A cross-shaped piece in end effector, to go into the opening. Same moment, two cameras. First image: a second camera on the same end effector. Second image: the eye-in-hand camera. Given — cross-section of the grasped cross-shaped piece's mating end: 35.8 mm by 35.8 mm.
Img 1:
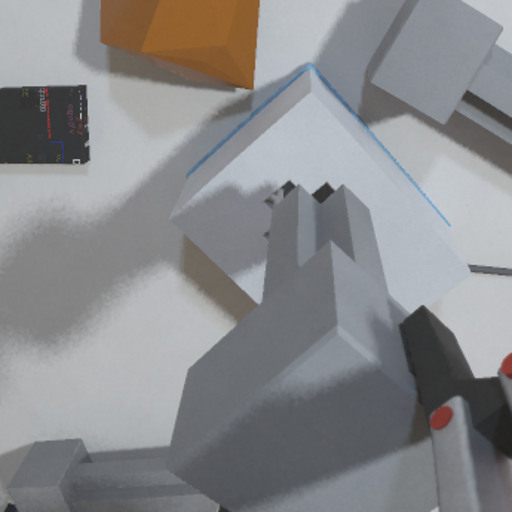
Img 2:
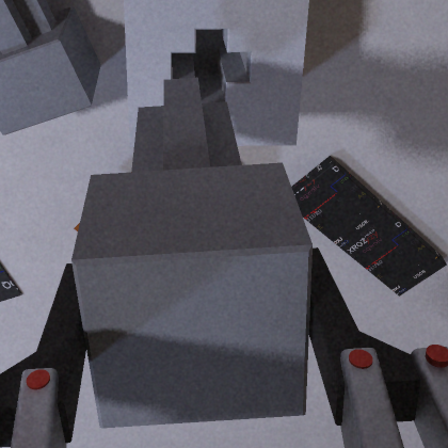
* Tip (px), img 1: [320, 228]
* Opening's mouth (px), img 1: [305, 221]
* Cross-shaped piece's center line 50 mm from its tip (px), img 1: [324, 295]
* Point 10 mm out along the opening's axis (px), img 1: [305, 230]
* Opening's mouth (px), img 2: [211, 67]
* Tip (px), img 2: [183, 119]
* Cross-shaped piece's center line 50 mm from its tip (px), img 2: [187, 180]
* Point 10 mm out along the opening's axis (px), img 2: [212, 75]
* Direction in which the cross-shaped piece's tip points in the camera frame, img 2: [-0.03, -0.43, 0.90]
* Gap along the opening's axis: 42.6 mm
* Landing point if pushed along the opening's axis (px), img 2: [181, 83]
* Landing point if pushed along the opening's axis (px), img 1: [318, 189]

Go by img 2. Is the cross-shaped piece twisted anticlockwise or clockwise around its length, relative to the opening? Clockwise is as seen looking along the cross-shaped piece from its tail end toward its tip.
Anticlockwise

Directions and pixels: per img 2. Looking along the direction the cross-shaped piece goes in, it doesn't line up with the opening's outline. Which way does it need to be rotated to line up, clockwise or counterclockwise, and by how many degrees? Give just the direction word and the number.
clockwise 3

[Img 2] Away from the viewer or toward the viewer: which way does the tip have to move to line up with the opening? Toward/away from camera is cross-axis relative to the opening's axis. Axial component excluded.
Toward

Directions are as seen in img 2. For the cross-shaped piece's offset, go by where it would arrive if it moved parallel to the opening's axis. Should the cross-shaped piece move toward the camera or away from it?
toward

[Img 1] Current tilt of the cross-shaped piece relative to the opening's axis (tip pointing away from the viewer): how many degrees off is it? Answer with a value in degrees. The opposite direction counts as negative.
0
